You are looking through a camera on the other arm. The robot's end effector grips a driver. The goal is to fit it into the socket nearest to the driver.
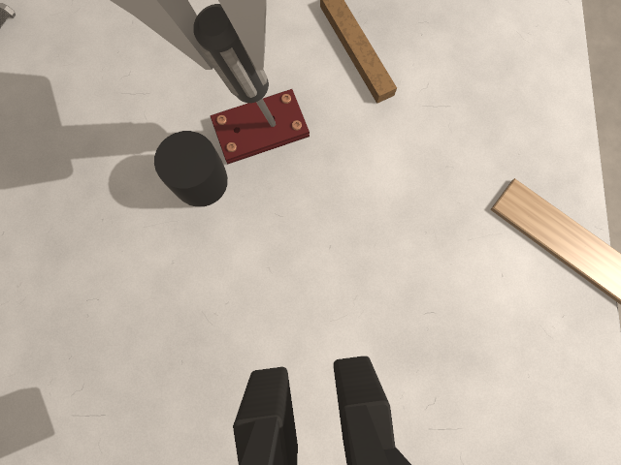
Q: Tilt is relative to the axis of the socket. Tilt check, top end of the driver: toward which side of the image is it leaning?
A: Left
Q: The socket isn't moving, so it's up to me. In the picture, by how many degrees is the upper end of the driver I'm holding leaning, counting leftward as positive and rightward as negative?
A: 8°
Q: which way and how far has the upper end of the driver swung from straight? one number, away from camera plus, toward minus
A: -7°
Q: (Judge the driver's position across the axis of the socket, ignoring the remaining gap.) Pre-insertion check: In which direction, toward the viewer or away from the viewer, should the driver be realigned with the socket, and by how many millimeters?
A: Away from the viewer, 3.8 mm
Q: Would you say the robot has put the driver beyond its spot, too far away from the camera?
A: No
